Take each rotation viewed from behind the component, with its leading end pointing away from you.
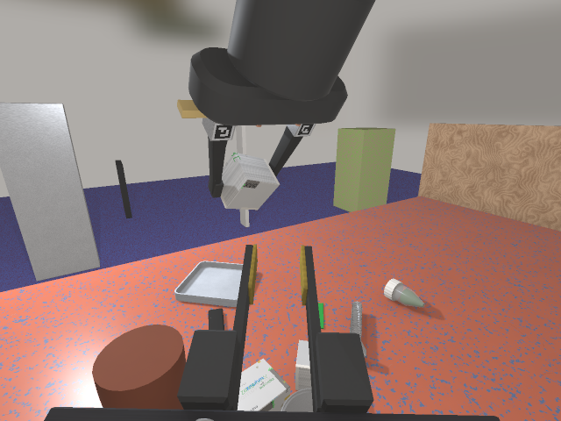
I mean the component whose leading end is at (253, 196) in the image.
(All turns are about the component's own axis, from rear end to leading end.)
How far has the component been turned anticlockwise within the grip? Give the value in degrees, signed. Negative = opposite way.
19.1
